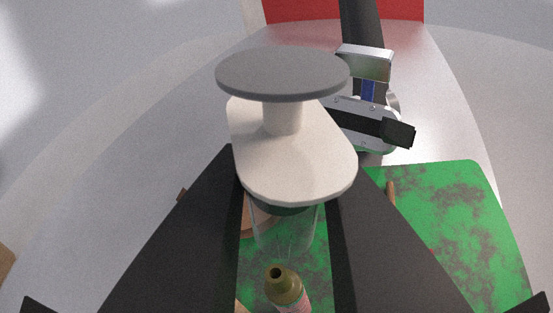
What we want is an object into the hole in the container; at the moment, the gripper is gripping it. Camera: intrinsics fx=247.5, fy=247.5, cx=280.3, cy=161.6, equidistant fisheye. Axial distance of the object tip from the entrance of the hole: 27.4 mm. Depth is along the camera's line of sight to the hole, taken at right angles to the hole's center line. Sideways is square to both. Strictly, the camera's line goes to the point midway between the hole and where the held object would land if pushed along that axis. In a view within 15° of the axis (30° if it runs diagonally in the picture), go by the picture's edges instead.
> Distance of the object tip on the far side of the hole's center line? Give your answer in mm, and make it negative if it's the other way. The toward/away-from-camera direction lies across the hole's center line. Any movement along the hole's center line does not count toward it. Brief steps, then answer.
Leading end at (284, 256), hole at (275, 273)
Gap along the axis ≈ 27.4 mm
Pushed straight in, it lands at (293, 277)
Its miss has a component of 11.8 px toward the camera
Scale that way ≈ 1.64 px/mm
Offset = 11.8 / 1.64 = 7.2 mm
Answer: -7.2
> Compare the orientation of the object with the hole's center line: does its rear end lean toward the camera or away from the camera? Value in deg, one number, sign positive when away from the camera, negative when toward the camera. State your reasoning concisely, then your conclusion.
Leading end at (284, 256)
50 mm back along its center line: (283, 182)
If it were straight, that would be at (253, 182)
The difference has a component of 10.9 px toward the camera
At about 2.48 px/mm, that's 10.9 / 2.48 = 4.4 mm
Its rear end leans asin(4.4 / 50) = 5° that way, so its leading end points away from the camera
Answer: -5
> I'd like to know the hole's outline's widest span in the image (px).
12
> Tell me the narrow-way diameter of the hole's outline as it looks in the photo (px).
11
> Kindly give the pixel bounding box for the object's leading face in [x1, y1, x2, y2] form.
[279, 252, 289, 261]
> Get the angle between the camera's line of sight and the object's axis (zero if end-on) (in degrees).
25
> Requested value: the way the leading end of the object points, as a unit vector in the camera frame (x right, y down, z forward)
[0.01, 0.73, 0.69]
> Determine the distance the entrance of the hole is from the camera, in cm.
14.1 cm
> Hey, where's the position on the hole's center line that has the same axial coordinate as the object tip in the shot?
(263, 251)
